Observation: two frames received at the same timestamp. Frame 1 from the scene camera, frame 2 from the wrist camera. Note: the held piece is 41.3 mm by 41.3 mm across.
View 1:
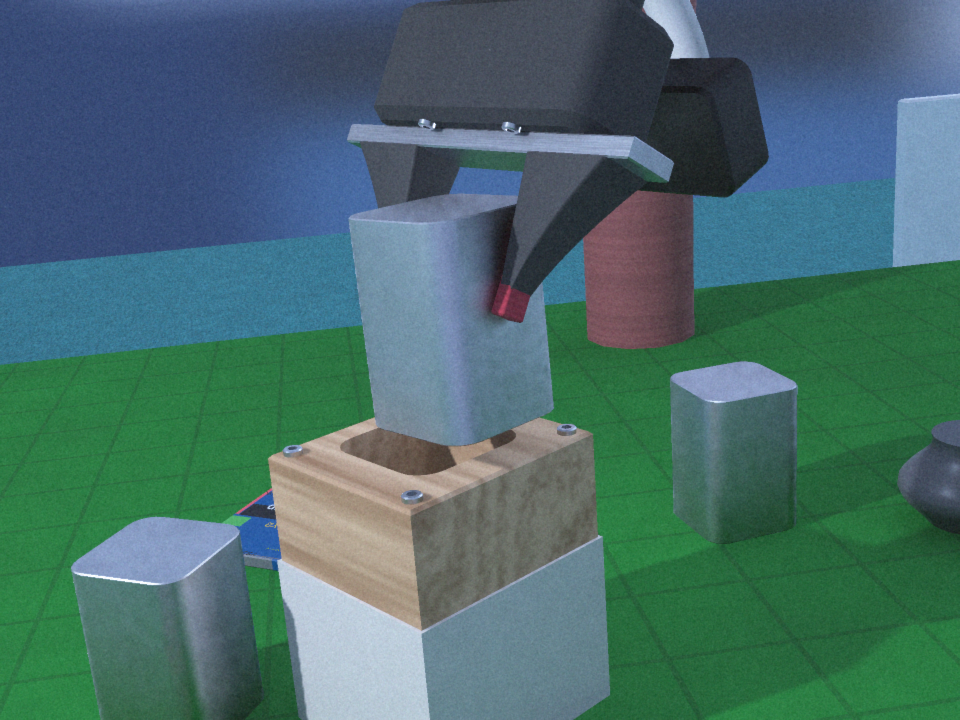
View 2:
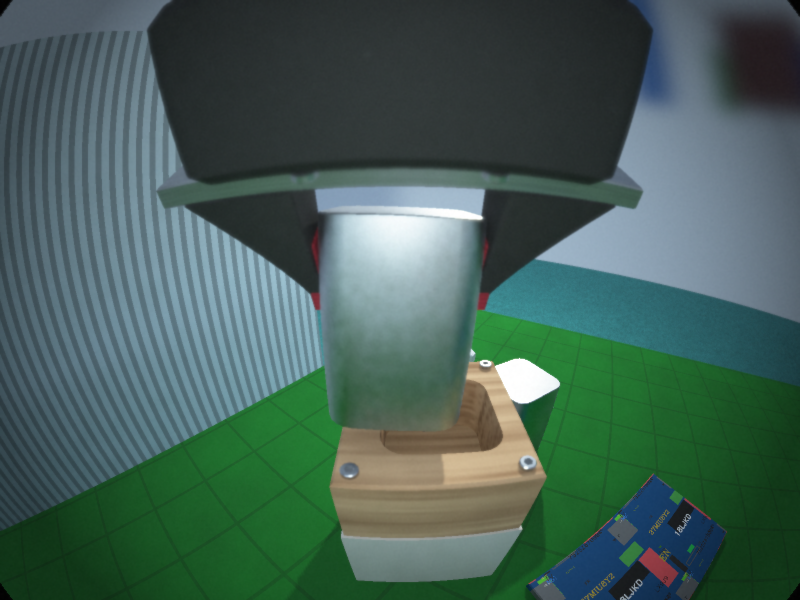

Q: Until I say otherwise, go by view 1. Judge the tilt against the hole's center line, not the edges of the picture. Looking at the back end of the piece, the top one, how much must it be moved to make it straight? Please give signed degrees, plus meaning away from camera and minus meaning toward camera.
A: -2°
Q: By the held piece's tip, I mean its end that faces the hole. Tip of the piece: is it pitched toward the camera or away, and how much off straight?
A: Toward, 2°
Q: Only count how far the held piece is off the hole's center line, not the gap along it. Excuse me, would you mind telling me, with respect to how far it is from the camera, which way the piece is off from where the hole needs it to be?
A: Too near the camera
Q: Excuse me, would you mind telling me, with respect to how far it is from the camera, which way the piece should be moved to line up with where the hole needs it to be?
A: Farther from the camera
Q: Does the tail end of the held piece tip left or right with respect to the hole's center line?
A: left
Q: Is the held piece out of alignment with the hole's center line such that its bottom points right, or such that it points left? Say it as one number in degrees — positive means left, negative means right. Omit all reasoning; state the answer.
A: -2
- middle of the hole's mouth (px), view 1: [427, 440]
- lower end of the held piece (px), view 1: [464, 416]
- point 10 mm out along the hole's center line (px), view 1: [424, 409]
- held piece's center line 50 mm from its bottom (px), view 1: [445, 246]
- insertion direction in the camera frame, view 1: [0.07, 0.95, 0.30]
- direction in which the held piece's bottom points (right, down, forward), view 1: [0.10, 0.96, 0.27]
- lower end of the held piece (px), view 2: [394, 390]
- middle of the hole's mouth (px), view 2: [439, 411]
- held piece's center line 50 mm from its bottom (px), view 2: [400, 247]
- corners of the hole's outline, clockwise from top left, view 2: [384, 380], [481, 378], [508, 448], [378, 454]
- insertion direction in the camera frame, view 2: [0.00, 0.94, 0.34]
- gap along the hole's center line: 11.1 mm
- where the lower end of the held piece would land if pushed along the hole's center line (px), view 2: [394, 414]
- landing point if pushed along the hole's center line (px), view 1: [467, 451]
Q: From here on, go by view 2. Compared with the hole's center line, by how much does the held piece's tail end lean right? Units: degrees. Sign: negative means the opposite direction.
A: 2
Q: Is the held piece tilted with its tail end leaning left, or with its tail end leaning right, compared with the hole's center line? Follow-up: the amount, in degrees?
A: right, 2°
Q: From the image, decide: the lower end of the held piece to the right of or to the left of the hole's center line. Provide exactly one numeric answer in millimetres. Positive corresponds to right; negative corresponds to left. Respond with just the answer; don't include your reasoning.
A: -16.4
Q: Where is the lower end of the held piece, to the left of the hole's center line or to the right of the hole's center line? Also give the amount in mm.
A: left, 16.4 mm
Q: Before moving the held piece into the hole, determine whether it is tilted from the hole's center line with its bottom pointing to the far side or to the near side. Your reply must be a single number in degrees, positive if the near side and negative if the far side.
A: 0
